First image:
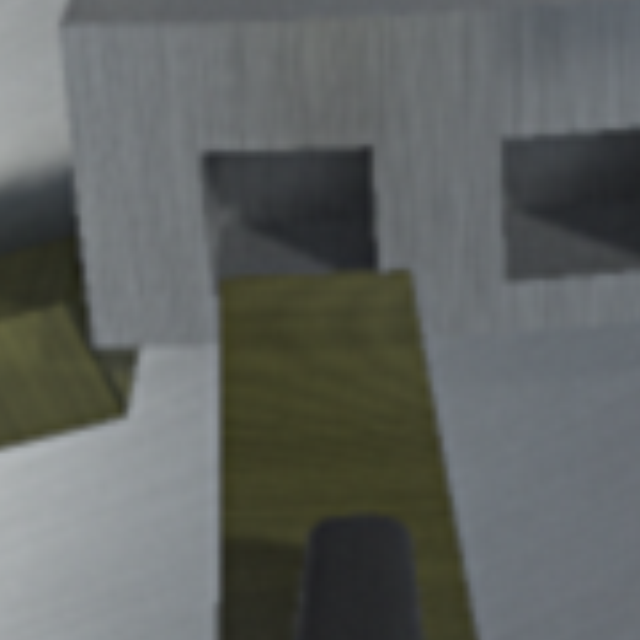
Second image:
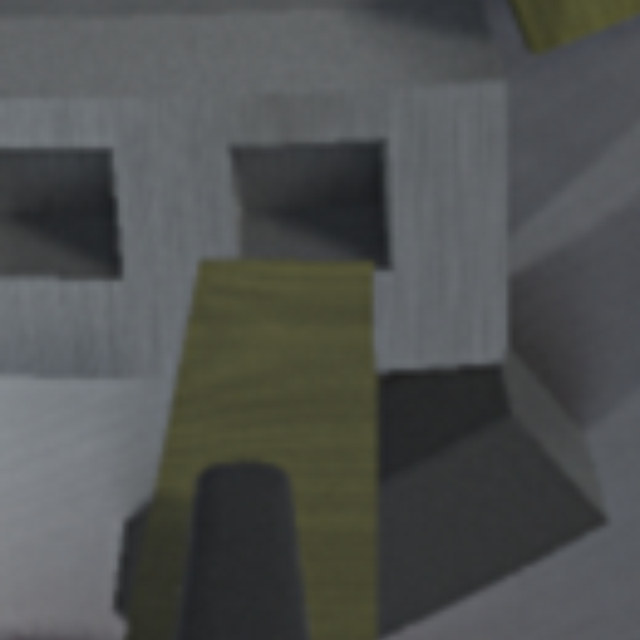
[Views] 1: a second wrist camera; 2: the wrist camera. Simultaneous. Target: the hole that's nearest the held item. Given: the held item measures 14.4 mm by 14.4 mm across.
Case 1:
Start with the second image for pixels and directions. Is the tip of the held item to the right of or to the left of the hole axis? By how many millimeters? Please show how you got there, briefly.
Tip at [287, 326], hole at [312, 210]
Gap along the axis ≈ 20.5 mm
Pushed straight in, it lands at [285, 212]
Its miss has a component of 26.8 px left
Scale that way ≈ 10.53 px/mm
Offset = 26.8 / 10.53 = 2.5 mm
So: Left, 2.5 mm
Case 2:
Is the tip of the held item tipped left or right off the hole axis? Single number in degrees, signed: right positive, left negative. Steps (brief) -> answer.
Tip at [287, 326]
20 mm back along its center line: [275, 461]
If it were straight, that would be at [289, 465]
The difference has a component of 13.6 px left
At about 13.68 px/mm, that's 13.6 / 13.68 = 1.0 mm
Its tail end leans asin(1.0 / 20) = 3° that way, so its tip points right
So: 3
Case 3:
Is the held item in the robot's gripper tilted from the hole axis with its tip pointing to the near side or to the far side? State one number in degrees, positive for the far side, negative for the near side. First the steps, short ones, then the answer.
If it were straight, the held item would be seen about 33° from end-on
It's seen about 32° from end-on
Its tail end leans 33 - 32 = 1° to the near side, so its tip points to the far side
So: 1
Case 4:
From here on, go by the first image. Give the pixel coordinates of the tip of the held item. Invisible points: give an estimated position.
[317, 344]
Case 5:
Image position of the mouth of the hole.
[290, 223]
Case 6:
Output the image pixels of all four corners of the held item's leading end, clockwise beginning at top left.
[229, 278], [401, 272], [402, 406], [236, 412]
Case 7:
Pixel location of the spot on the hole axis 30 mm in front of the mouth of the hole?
[281, 415]
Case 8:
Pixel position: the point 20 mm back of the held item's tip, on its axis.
[330, 501]
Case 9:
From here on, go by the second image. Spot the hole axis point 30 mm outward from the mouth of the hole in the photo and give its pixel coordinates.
[320, 384]
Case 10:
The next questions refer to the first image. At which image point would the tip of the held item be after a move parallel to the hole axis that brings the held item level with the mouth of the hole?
[319, 220]
